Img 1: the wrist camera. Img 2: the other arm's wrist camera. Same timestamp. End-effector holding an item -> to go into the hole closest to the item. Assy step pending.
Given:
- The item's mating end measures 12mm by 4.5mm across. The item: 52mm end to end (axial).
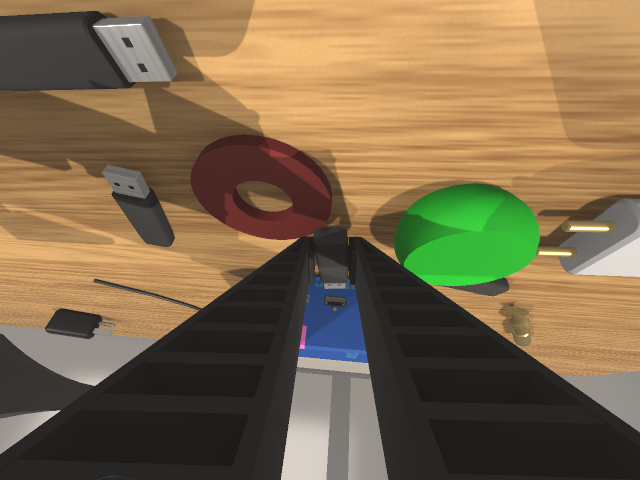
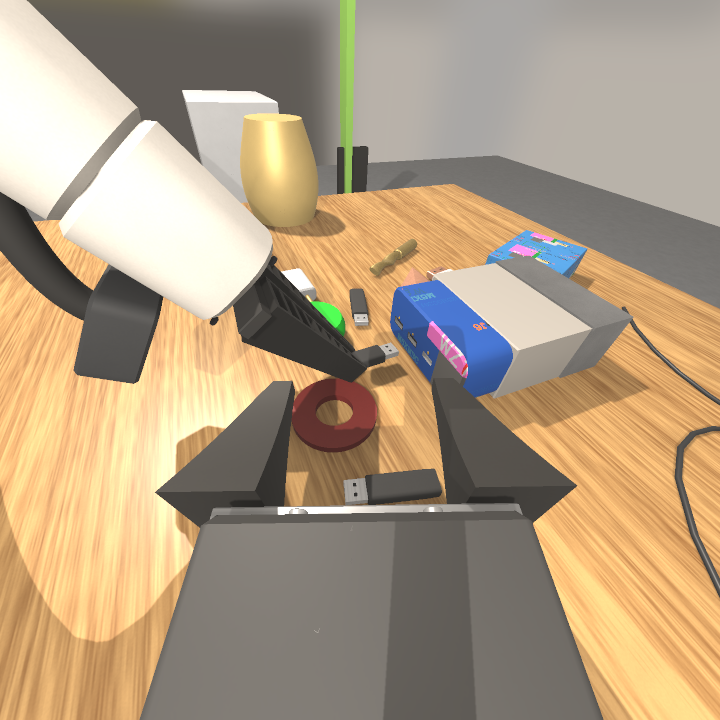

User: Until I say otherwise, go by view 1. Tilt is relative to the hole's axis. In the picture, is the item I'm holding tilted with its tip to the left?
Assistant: No
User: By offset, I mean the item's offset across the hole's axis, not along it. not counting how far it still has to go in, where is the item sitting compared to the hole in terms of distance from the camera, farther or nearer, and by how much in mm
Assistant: farther, 4.4 mm
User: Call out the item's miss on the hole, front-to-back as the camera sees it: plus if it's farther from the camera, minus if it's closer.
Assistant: +4.4 mm
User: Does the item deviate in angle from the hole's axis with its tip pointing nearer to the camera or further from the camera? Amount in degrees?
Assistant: 0°
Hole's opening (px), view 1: (335, 301)
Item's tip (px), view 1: (334, 285)
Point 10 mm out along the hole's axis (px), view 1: (335, 295)
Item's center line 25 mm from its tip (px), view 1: (333, 265)
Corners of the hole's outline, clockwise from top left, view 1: (325, 296), (345, 298), (345, 305), (324, 304)
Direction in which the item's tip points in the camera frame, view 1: [0.08, 0.55, 0.83]
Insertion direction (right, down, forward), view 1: [0.02, 0.54, 0.84]
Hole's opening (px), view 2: (412, 339)
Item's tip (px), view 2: (394, 348)
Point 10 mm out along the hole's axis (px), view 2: (400, 342)
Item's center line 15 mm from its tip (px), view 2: (377, 354)
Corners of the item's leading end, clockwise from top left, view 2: (391, 342), (399, 351), (398, 355), (390, 346)
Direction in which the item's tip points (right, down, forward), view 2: [0.90, -0.28, 0.34]
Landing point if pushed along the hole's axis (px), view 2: (411, 344)
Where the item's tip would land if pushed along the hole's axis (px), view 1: (334, 294)
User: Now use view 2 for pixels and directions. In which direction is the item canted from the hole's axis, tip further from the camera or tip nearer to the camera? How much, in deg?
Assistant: Further, 2°
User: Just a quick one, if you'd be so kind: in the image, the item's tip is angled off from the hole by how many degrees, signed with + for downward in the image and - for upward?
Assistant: -3°
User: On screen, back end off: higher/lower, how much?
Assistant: Lower, 3°
